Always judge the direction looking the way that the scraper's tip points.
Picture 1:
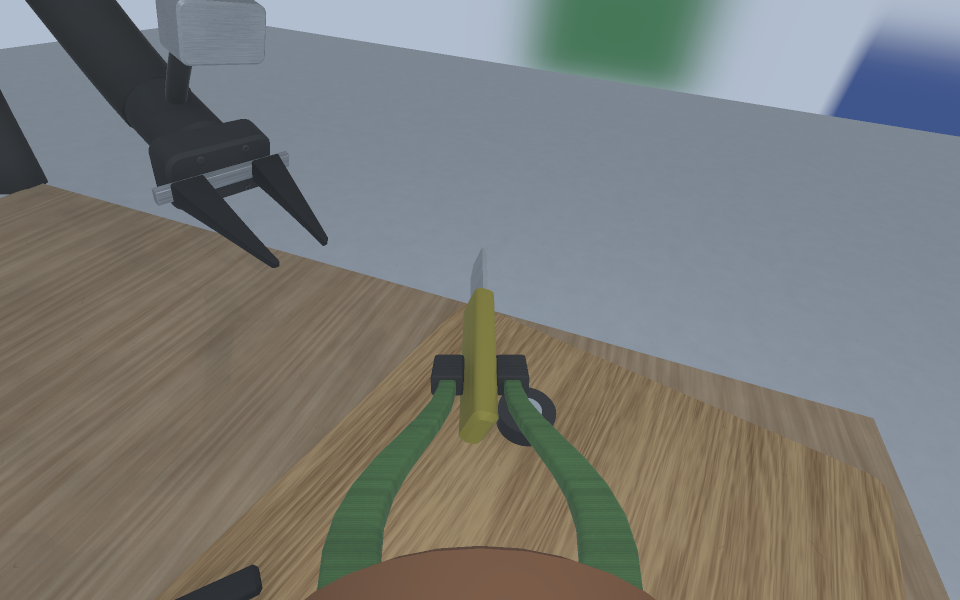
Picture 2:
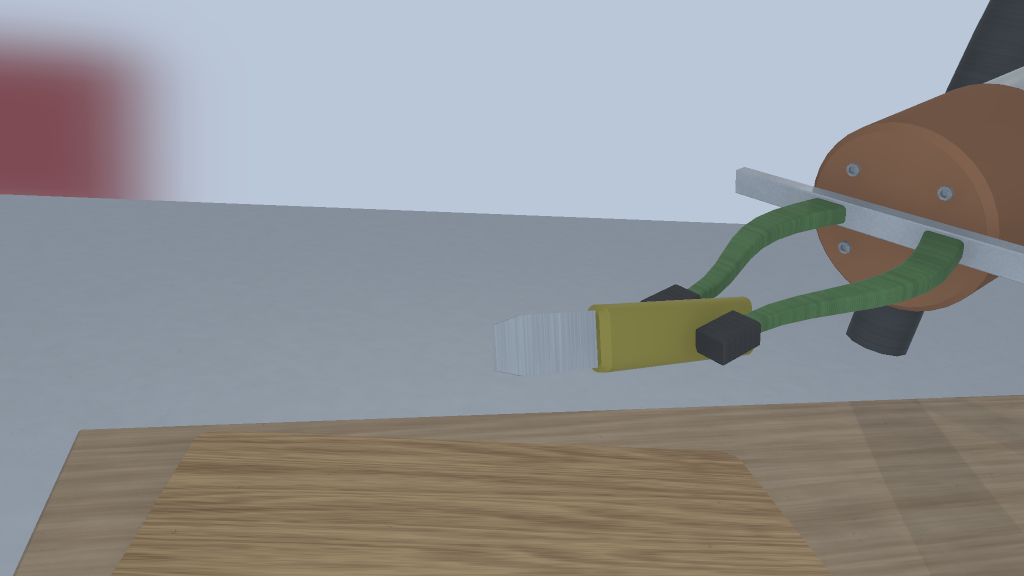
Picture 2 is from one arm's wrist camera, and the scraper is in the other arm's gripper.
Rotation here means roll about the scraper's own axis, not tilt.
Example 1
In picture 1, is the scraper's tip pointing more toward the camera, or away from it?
away
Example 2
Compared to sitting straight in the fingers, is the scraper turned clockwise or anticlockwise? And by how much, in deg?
22.1 degrees clockwise
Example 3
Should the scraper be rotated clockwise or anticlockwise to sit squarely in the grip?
anticlockwise
